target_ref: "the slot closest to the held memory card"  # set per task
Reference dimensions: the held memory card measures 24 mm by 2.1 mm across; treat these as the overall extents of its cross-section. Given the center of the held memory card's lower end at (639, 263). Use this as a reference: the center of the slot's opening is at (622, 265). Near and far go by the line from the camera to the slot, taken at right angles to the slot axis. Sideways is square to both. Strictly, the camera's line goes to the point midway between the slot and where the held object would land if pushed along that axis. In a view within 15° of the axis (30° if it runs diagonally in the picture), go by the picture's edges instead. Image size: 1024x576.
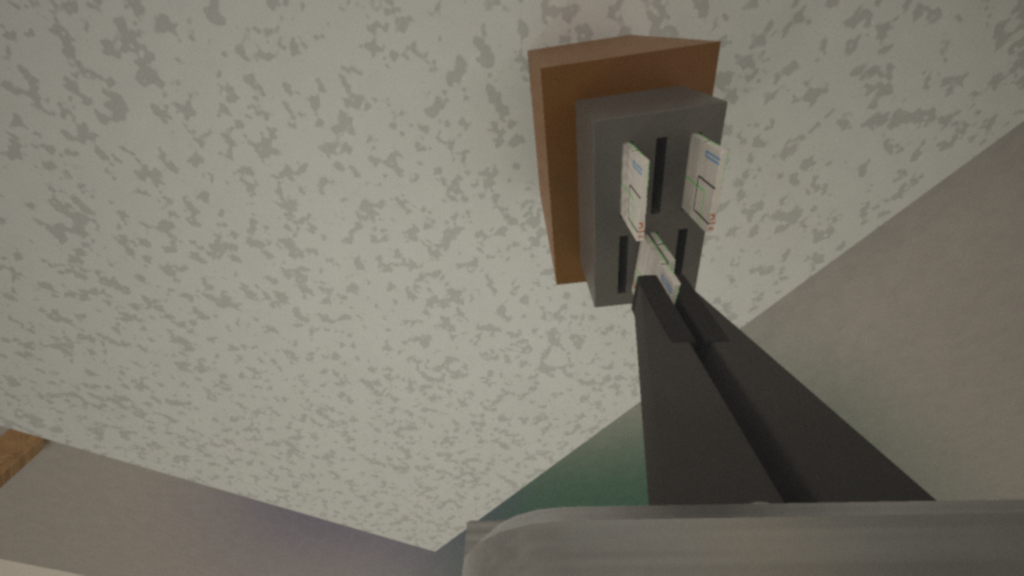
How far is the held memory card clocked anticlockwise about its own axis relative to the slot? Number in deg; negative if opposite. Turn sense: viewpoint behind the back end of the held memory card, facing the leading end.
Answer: -5.6
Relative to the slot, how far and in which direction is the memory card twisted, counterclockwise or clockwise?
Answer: It's twisted 5.6° clockwise.
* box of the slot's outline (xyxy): [617, 235, 628, 293]
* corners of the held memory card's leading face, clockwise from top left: (641, 234), (647, 234), (637, 290), (631, 290)
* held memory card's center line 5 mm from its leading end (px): (643, 270)
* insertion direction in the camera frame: [0.00, -0.57, 0.82]
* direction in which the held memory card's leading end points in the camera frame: [0.00, -0.57, 0.82]
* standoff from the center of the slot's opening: 1 mm
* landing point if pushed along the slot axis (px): (638, 261)
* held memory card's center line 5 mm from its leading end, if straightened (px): (643, 270)
